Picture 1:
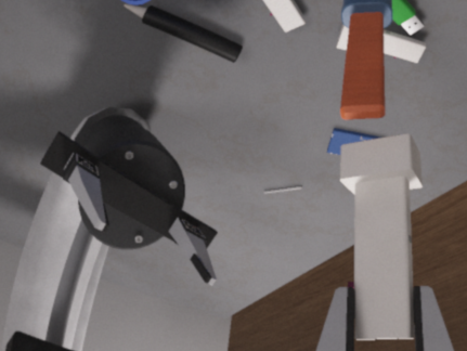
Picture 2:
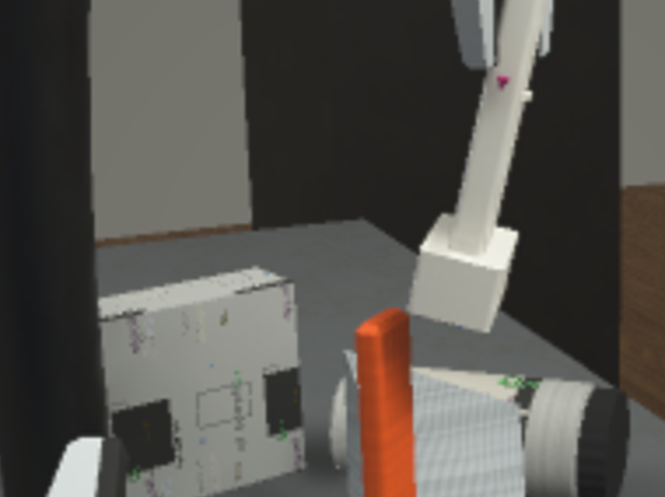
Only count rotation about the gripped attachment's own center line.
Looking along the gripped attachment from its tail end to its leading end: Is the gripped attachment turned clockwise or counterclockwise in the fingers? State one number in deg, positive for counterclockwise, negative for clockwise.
17

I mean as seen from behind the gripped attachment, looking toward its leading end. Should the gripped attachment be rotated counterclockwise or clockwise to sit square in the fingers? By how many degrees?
17° clockwise

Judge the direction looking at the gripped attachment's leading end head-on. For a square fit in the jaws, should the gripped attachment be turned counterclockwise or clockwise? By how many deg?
17° counterclockwise
